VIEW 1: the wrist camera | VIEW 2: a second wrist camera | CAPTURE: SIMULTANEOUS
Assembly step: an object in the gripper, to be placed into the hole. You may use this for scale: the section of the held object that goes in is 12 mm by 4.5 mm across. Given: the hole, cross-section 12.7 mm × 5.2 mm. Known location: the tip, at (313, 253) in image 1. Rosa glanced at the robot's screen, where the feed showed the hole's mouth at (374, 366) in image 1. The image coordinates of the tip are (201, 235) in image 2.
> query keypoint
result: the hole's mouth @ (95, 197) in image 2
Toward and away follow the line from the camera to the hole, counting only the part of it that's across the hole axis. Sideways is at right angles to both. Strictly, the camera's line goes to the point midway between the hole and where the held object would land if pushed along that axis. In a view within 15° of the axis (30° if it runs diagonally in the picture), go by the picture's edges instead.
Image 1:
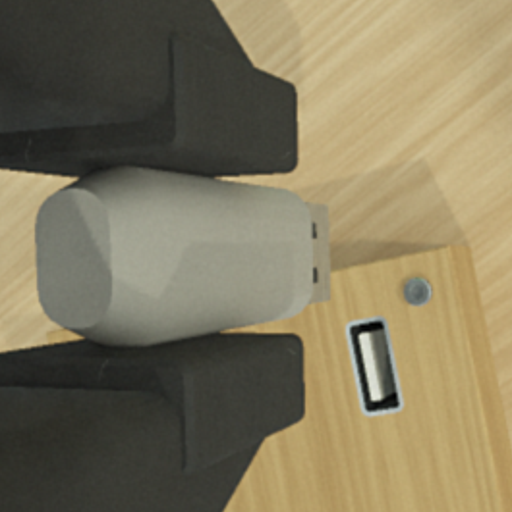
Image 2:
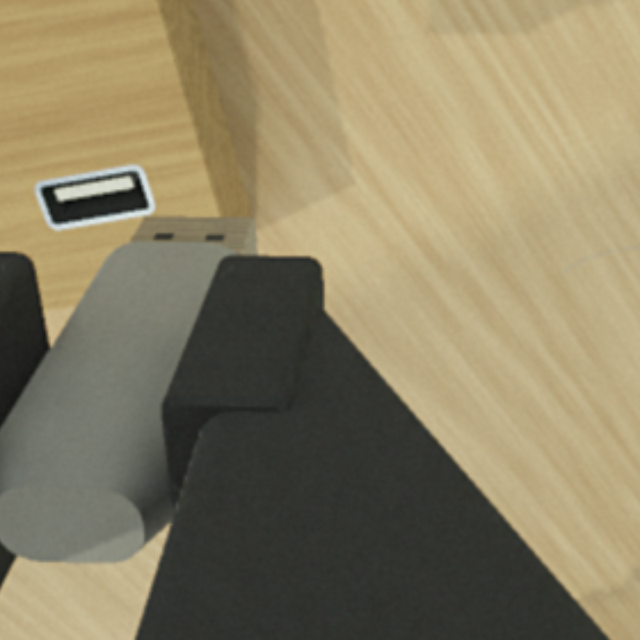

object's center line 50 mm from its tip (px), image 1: (73, 258)
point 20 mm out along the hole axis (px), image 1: (327, 384)
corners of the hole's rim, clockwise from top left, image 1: (348, 325), (382, 319), (400, 407), (365, 413)
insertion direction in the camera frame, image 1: [0.34, -0.04, 0.94]
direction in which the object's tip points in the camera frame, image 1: [0.34, -0.05, 0.94]
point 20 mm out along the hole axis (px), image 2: (48, 268)
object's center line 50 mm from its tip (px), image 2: (68, 524)
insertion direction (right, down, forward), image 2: [0.01, -0.53, 0.85]
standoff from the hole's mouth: 16.9 mm
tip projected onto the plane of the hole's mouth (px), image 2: (225, 178)
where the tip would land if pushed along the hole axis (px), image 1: (354, 253)
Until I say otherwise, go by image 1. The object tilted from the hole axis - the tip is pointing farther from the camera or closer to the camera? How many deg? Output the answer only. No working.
closer, 1 degree
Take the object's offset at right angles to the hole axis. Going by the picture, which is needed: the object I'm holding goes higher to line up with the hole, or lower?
lower
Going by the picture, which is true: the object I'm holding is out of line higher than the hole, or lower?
higher
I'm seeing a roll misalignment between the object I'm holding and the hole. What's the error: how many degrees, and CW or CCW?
11° CW
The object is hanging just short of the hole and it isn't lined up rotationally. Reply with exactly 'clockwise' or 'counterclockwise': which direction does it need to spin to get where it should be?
counterclockwise
